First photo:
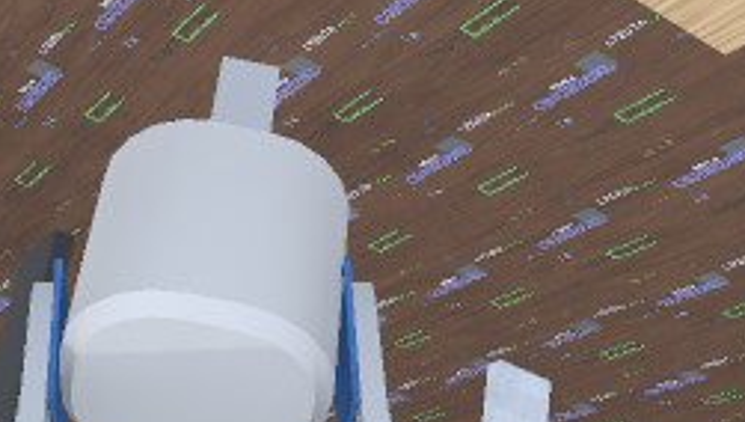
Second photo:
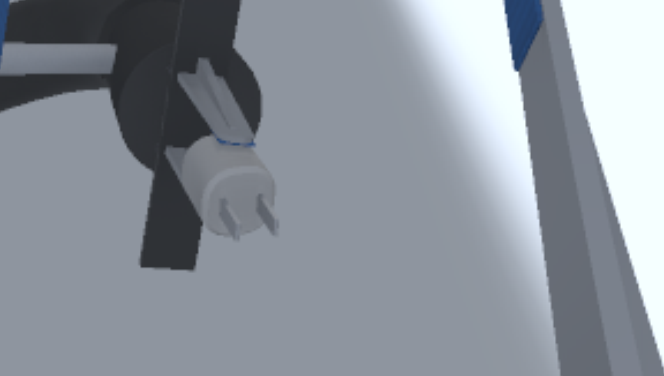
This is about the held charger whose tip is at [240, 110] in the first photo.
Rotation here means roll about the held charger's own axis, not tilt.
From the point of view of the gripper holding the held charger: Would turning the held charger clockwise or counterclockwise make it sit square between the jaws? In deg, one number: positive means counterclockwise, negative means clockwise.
+9
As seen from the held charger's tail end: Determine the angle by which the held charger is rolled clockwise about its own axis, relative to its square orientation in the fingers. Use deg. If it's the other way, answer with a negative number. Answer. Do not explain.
+9
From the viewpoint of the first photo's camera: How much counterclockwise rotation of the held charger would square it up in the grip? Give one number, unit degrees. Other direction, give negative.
+9
